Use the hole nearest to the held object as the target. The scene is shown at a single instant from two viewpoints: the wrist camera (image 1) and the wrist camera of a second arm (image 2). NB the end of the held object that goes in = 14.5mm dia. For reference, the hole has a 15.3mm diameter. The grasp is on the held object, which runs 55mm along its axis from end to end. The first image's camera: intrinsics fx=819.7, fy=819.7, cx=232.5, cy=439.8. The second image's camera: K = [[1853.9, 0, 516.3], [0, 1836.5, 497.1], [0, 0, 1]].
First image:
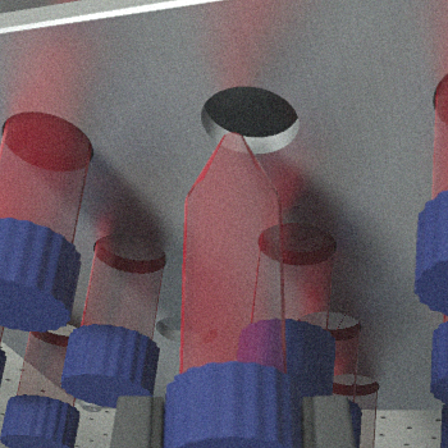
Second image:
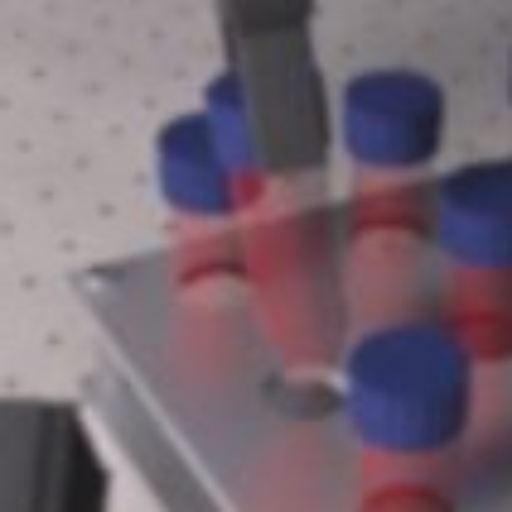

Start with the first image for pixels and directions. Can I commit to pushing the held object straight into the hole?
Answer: Not yet. Swing the held object's tail end 6° left and 7° away from the camera, pivoting on its tip. Shift the held object 2.2 mm right and 1.6 mm toward the camera. Then guide it straight in.

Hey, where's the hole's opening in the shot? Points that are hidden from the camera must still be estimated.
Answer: [249, 122]

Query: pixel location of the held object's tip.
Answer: [233, 140]

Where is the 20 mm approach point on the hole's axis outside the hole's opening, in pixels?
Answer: [235, 233]

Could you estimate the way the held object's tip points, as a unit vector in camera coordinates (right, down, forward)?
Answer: [0.00, -0.91, 0.41]

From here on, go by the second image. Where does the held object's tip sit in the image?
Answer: [316, 387]

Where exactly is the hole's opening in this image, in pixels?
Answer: [305, 392]

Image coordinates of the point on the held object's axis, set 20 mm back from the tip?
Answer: [298, 284]

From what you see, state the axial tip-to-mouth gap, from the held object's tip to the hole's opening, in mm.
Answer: 2.7 mm

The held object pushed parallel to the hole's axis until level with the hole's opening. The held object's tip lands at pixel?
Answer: [316, 399]

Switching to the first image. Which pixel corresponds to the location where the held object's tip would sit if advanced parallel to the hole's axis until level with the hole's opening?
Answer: [234, 126]

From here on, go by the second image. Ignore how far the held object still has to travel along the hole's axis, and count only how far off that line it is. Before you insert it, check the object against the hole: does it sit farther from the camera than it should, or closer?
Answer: Closer

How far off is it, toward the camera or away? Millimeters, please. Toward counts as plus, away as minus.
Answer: +2.1 mm
